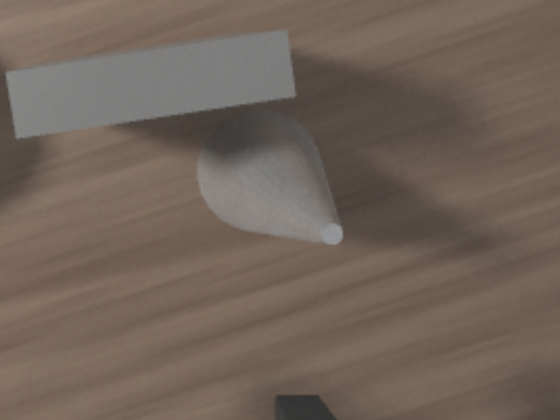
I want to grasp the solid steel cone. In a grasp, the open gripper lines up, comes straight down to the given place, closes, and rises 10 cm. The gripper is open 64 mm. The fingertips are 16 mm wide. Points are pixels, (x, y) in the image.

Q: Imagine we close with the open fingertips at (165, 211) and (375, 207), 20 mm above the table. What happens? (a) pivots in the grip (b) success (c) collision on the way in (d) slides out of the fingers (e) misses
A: b
